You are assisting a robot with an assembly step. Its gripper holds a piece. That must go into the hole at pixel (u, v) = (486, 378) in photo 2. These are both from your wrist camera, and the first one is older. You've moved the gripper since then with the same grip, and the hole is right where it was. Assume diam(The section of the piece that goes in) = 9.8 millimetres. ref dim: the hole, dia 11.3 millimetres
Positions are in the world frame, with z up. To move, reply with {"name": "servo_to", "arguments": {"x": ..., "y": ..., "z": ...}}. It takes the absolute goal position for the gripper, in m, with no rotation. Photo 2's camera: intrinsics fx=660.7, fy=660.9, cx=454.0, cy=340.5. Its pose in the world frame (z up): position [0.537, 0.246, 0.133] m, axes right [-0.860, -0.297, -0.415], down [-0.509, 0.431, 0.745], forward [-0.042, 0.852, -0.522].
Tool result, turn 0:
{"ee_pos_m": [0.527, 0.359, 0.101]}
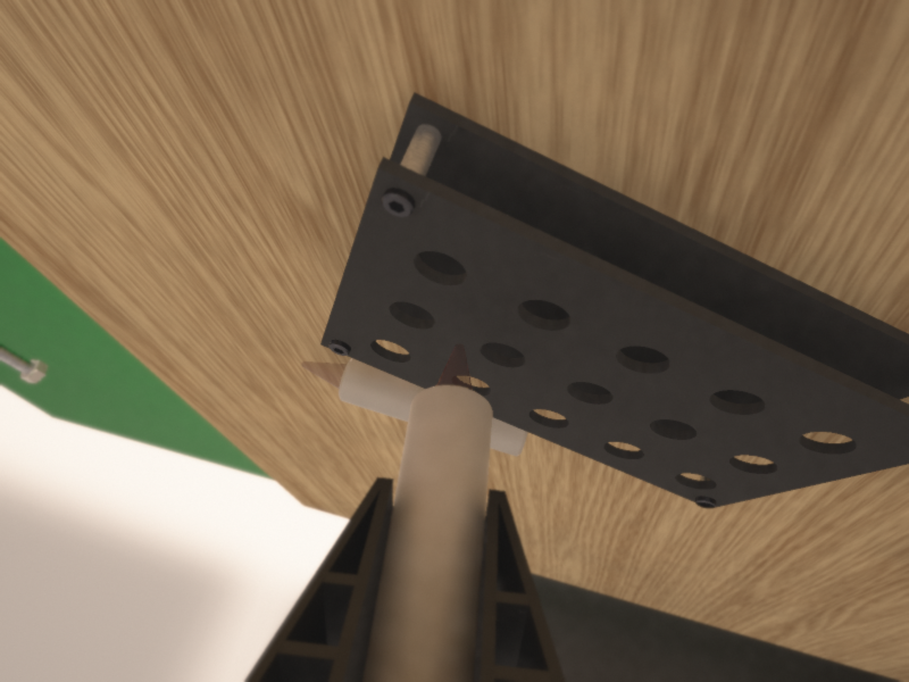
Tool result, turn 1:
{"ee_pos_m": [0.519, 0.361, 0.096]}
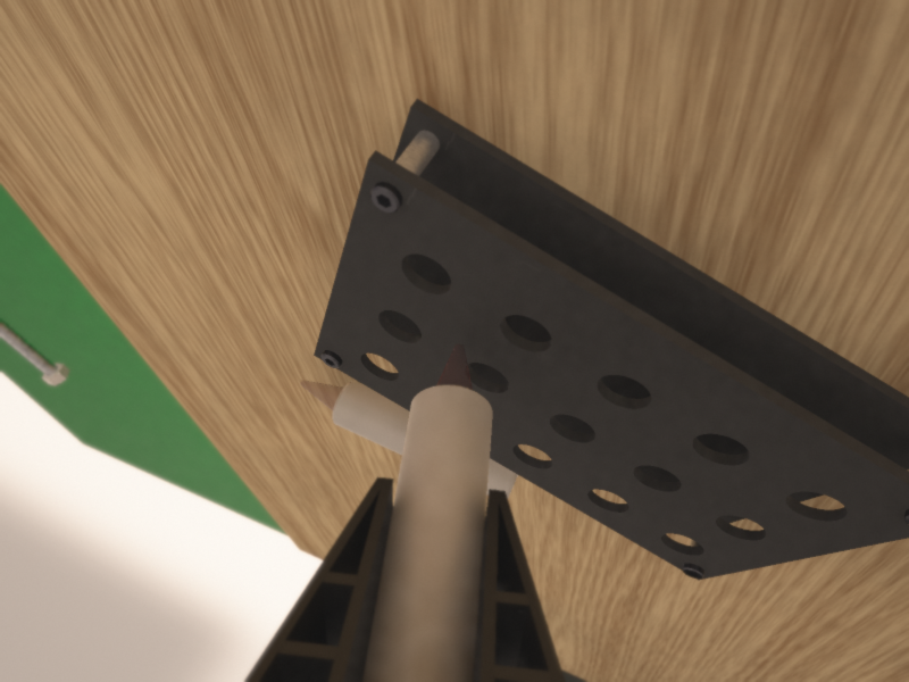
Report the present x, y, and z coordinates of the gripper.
[0.519, 0.361, 0.096]

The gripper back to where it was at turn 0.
{"name": "servo_to", "arguments": {"x": 0.527, "y": 0.359, "z": 0.101}}
